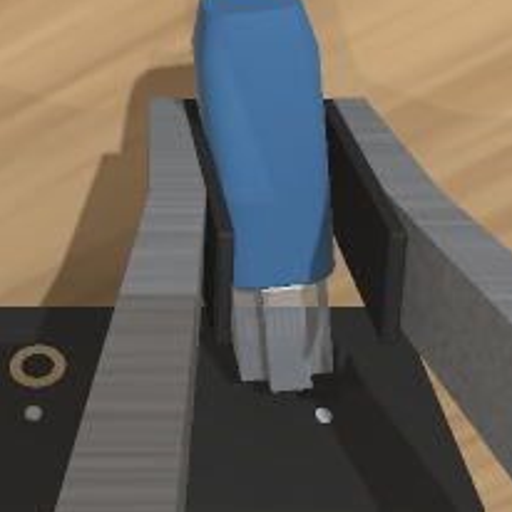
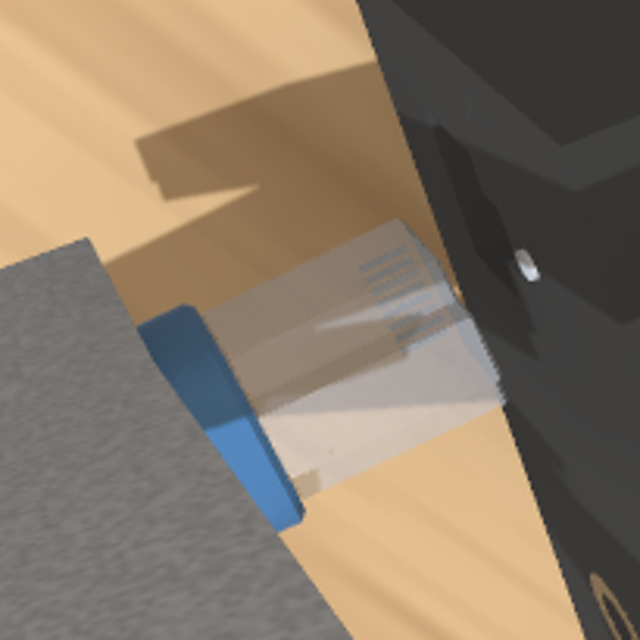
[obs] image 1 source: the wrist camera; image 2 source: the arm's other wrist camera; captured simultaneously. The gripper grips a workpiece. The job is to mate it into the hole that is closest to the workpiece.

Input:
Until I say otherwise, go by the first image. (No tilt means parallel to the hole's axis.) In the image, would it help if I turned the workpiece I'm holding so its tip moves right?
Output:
No
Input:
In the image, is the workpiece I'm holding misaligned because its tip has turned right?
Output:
Yes
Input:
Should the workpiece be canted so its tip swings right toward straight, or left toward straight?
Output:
Left
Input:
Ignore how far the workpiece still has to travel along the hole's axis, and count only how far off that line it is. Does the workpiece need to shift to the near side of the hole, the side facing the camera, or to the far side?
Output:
far
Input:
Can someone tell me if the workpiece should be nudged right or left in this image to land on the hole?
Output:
It should be nudged right.
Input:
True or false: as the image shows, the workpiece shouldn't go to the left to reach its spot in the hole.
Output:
True
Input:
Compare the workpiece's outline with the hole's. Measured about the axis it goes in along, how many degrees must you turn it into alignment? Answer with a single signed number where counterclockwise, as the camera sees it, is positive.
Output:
-3 degrees
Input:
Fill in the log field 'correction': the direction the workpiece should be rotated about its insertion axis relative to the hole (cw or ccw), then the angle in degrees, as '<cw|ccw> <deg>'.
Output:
cw 3
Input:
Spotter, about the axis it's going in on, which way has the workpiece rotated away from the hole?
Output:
Counterclockwise
